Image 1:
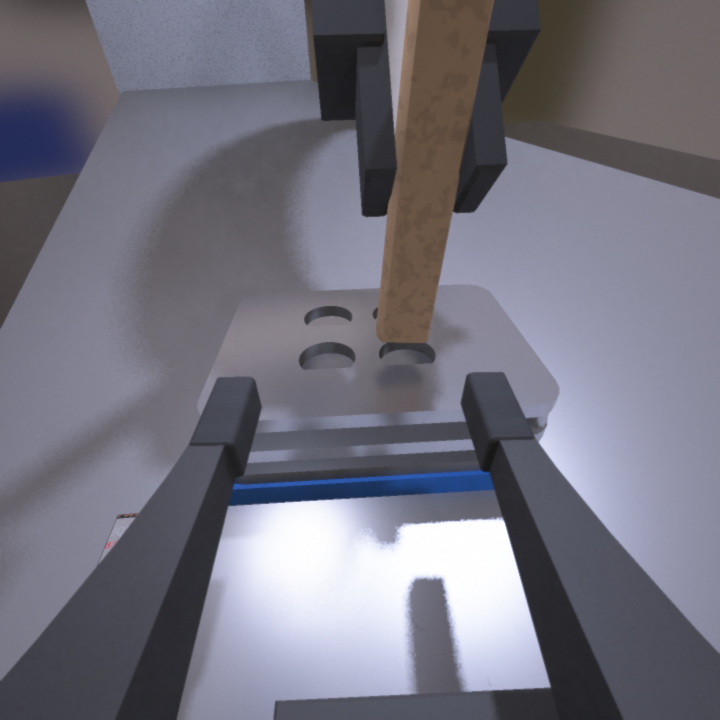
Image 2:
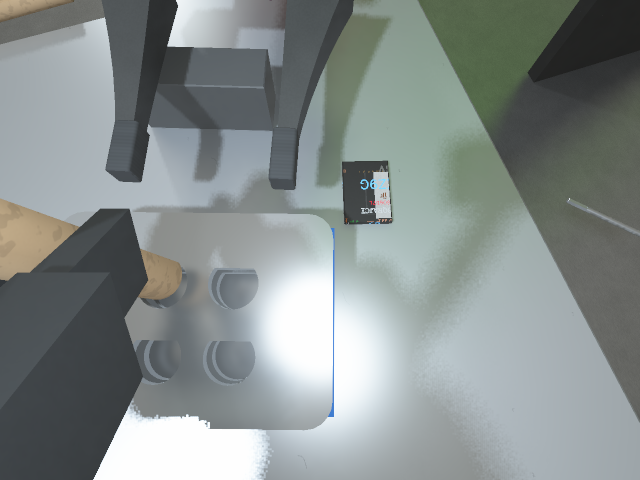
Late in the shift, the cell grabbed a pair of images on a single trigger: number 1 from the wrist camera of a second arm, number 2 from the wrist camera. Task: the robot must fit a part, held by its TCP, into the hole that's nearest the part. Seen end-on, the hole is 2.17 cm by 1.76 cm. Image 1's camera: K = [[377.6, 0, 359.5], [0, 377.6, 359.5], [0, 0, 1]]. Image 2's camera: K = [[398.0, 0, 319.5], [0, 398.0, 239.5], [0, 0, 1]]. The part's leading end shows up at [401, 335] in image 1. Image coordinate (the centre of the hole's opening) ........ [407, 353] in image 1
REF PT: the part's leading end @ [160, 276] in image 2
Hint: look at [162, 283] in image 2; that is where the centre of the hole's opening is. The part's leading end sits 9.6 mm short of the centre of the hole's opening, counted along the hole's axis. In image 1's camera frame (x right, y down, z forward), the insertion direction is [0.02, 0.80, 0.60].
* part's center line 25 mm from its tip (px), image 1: [411, 270]
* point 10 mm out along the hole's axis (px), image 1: [408, 331]
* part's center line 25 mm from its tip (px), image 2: [125, 267]
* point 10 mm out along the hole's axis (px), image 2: [152, 280]
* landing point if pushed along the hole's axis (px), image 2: [168, 278]
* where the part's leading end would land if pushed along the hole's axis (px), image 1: [400, 356]
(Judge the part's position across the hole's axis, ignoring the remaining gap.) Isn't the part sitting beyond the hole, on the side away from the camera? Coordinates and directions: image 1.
No
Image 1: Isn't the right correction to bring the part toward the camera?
No
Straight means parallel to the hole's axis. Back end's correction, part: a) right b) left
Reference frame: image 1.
b
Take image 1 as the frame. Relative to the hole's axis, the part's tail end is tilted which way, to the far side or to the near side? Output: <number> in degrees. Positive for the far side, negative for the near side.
1
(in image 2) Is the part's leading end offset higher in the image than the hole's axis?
yes
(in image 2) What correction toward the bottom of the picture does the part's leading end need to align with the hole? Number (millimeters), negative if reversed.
2.4
